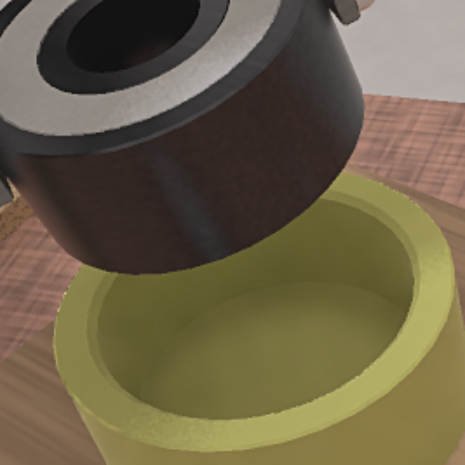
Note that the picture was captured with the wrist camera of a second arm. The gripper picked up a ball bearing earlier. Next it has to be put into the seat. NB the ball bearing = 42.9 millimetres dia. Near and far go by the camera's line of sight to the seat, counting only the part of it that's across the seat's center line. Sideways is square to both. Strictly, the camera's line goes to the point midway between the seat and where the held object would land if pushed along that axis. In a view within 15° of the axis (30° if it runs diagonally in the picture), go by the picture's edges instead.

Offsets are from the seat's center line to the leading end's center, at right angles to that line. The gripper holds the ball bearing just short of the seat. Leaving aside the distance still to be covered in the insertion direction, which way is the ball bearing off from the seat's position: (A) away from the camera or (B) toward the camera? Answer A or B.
A
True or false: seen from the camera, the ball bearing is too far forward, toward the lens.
False
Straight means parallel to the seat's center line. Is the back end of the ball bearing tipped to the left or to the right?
left
